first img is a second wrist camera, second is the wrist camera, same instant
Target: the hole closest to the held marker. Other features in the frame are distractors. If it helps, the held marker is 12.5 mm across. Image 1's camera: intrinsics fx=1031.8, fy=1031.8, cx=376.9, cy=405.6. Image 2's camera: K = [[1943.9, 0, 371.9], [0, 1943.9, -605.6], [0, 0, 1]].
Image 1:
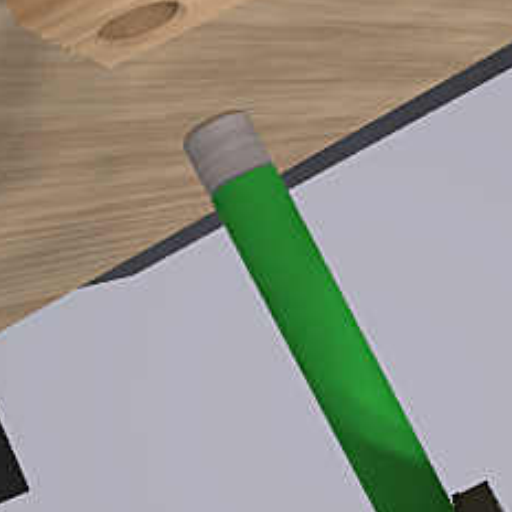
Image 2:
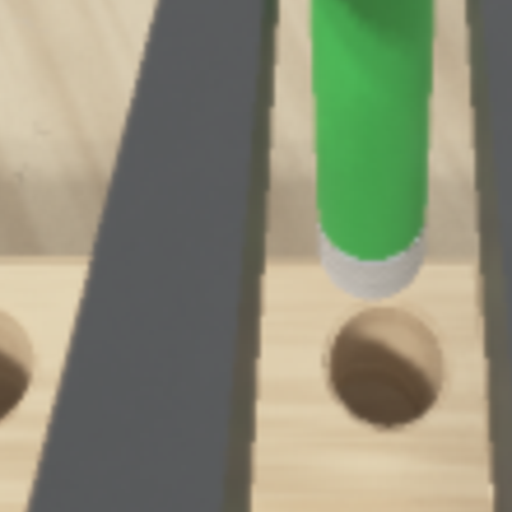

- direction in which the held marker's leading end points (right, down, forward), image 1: [-0.46, -0.88, -0.05]
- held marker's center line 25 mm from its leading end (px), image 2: (372, 147)
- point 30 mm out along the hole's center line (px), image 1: (211, 196)
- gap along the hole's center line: 18.3 mm
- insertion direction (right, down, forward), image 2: [-0.10, 0.74, 0.67]
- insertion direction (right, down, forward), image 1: [-0.38, -0.92, -0.06]
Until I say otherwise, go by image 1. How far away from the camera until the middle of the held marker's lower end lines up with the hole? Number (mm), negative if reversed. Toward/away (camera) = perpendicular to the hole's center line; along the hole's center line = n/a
-4.6
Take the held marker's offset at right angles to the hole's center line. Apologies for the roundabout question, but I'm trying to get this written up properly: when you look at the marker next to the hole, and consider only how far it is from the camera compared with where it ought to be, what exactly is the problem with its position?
It's too far from the camera
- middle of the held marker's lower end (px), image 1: (212, 125)
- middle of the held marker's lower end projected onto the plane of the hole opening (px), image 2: (358, 315)
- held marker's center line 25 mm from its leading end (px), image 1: (281, 256)
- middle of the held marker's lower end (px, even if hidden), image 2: (372, 249)
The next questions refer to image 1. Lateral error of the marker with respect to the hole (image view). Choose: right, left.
Right
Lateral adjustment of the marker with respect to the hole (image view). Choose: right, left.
Left
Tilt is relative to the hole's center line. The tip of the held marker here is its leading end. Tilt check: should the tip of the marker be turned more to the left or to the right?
right
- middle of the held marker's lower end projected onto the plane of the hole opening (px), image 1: (170, 24)
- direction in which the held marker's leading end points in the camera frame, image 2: [0.00, 0.74, 0.67]
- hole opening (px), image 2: (387, 362)
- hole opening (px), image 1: (140, 25)
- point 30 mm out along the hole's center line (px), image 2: (415, 252)
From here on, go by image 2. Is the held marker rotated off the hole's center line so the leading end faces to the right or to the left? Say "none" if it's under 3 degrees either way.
right
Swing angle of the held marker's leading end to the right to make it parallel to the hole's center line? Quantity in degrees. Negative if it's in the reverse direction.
-5
